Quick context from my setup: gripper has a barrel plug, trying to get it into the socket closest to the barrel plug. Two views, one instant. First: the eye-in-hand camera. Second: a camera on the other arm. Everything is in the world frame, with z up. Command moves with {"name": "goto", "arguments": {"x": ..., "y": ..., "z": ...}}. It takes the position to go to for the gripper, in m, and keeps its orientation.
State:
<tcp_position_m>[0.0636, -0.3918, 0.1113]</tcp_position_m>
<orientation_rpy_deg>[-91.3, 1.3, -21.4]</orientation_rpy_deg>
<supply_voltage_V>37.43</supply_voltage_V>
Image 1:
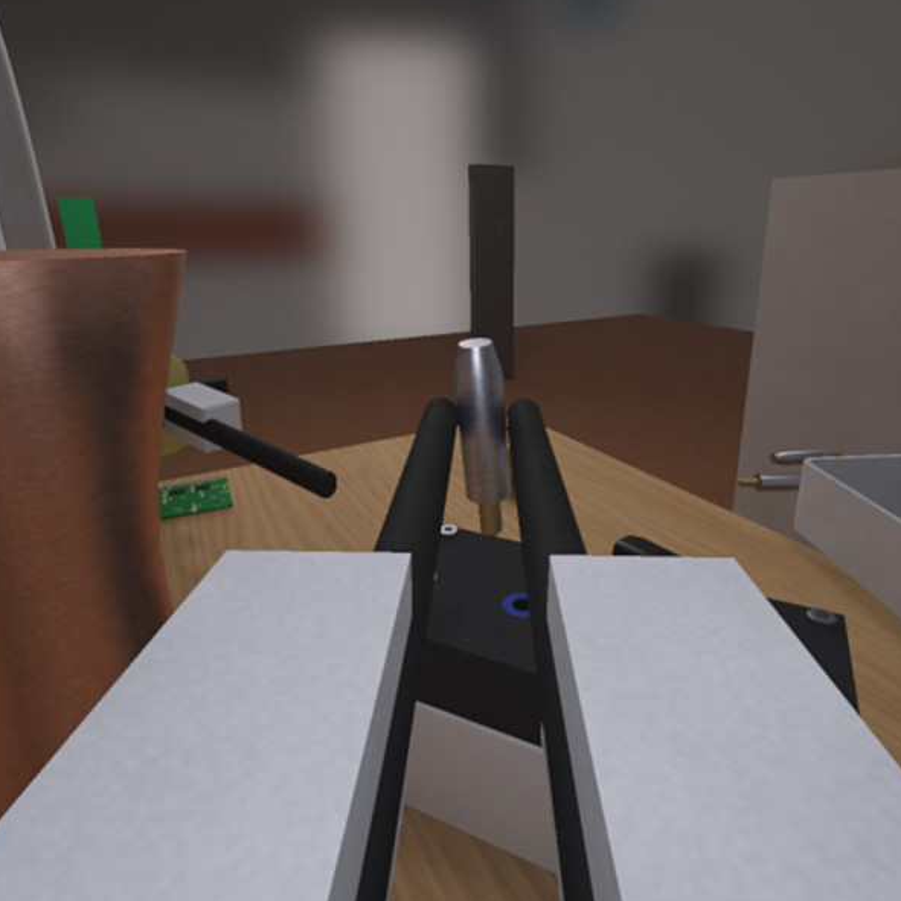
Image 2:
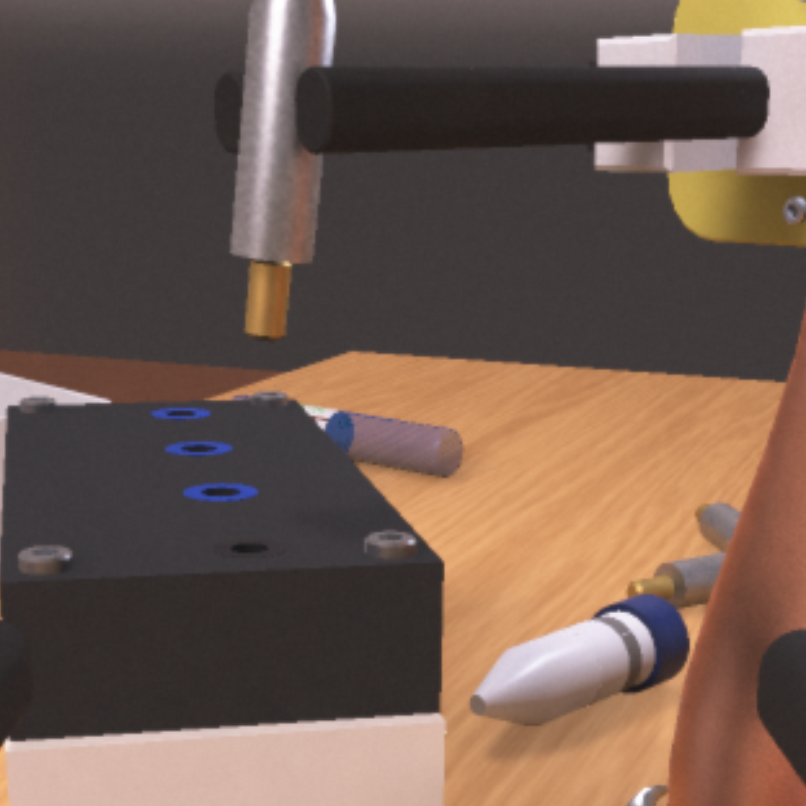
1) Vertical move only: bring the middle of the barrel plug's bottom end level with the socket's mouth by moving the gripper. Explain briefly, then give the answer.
Now at [0.0636, -0.3918, 0.1113]
Move by [0.0000, 0.0000, -0.0225]
x: 0.0636 + 0.0000 = 0.0636
y: -0.3918 + 0.0000 = -0.3918
z: 0.1113 - 0.0225 = 0.0888
Final answer: {"name": "goto", "arguments": {"x": 0.0636, "y": -0.3918, "z": 0.0888}}
